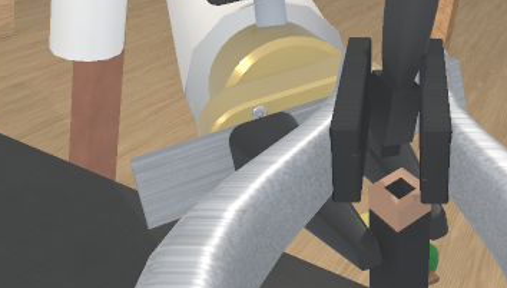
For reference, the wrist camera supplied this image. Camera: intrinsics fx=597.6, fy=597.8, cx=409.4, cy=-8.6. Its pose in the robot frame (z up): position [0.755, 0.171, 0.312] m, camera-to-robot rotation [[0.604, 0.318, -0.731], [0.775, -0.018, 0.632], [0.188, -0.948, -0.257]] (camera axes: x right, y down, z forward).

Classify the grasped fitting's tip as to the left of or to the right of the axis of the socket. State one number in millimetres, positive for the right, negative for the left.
-3.6

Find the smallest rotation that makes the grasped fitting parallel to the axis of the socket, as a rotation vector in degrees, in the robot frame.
[11, 0, 0]

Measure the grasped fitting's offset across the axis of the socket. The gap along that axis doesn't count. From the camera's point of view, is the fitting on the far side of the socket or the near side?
The far side

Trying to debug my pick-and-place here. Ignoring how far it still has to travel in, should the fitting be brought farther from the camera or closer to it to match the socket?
Closer

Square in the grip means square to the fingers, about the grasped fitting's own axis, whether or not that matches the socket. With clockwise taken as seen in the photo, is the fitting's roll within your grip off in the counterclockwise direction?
Yes

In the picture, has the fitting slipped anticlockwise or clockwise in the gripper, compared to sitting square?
anticlockwise

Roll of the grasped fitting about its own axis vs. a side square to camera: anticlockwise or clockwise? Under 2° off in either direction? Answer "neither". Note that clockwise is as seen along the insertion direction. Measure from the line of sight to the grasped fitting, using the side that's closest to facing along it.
anticlockwise

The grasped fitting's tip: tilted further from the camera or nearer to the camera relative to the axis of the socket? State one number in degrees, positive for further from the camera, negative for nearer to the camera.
-7

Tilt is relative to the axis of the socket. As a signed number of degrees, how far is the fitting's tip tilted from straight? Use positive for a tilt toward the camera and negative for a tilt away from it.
+7°

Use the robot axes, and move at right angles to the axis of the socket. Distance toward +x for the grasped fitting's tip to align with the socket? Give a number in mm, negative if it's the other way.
5.8

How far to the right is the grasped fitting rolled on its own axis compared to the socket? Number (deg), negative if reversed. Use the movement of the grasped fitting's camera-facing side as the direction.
-14

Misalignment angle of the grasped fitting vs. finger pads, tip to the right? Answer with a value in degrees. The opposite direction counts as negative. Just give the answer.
-9

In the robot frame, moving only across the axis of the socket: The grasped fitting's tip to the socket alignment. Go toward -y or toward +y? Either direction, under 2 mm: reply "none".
none

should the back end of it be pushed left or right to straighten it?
left

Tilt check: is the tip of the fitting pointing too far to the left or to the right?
left

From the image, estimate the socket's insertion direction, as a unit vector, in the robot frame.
[0.00, 0.22, -0.98]
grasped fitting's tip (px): (384, 151)
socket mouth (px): (400, 188)
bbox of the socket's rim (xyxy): [383, 177, 416, 199]
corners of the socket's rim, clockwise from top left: (383, 187), (400, 177), (416, 188), (399, 199)
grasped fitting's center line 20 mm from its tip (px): (398, 72)
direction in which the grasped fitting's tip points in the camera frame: [-0.17, 0.95, 0.27]
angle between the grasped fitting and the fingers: 97°
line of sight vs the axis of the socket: 49°
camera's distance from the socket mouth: 14.4 cm
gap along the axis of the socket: 6.8 mm
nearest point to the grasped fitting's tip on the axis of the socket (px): (400, 164)
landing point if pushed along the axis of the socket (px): (384, 174)
